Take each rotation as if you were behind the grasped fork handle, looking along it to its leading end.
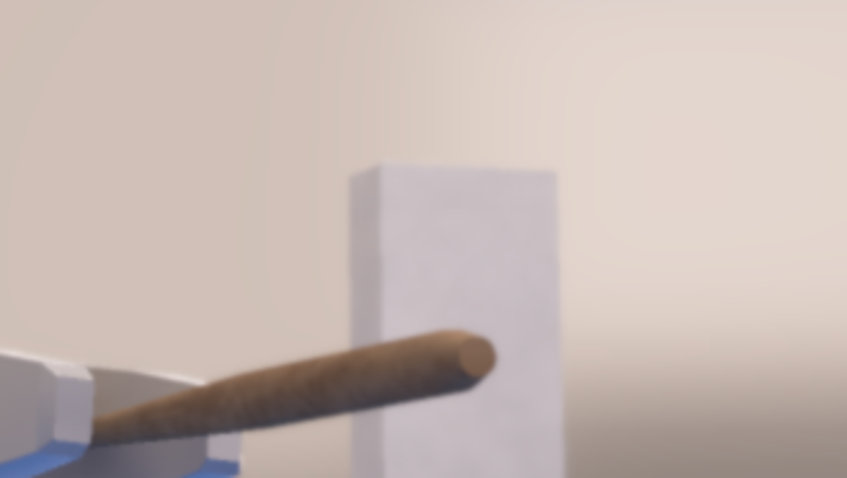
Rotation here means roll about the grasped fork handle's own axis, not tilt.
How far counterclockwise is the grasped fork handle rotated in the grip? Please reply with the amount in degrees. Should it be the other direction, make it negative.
-11

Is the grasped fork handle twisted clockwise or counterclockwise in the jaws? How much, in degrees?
11 degrees clockwise
